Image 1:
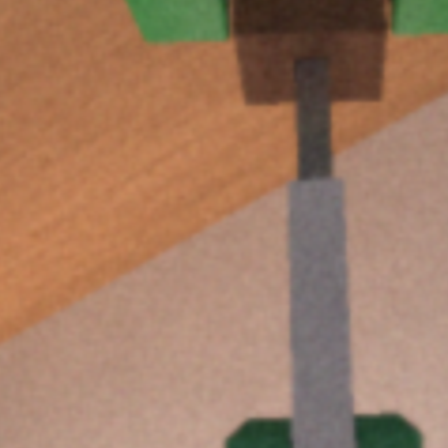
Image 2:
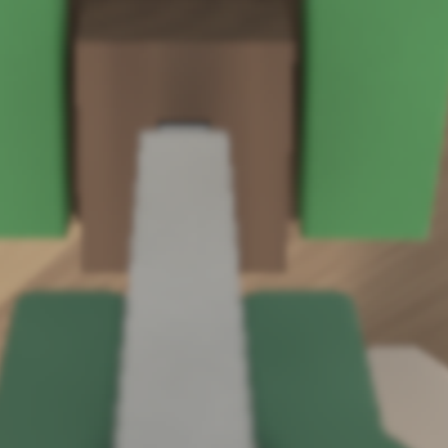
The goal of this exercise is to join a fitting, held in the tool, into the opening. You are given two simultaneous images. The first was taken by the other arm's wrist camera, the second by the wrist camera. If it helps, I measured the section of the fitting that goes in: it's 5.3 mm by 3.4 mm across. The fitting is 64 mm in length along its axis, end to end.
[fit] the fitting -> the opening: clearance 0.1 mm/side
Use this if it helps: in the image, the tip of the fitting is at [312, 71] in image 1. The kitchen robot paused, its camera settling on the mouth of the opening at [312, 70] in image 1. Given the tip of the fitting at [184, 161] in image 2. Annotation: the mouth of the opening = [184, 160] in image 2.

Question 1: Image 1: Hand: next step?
It's lined up and straight, so guide it straight in.
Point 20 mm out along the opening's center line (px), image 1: [318, 260]
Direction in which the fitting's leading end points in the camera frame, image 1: [-0.04, -0.91, 0.41]
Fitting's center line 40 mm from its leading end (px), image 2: [184, 392]
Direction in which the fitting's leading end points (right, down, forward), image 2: [0.00, -0.42, 0.91]
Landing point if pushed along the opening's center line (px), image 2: [184, 160]
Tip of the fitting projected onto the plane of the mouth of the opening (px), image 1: [312, 70]
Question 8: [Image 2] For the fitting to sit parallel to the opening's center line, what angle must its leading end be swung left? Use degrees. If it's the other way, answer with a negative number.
0
